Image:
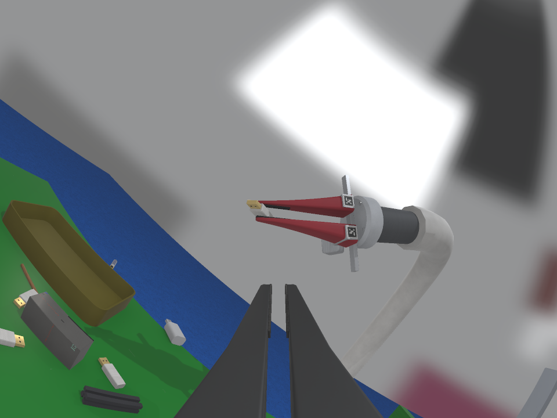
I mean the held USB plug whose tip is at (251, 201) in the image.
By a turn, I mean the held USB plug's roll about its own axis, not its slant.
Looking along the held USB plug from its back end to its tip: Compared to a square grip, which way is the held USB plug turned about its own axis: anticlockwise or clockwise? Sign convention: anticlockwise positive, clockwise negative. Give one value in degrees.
11.0
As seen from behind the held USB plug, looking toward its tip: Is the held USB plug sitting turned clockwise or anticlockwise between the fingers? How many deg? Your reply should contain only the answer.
Anticlockwise, 11.0°
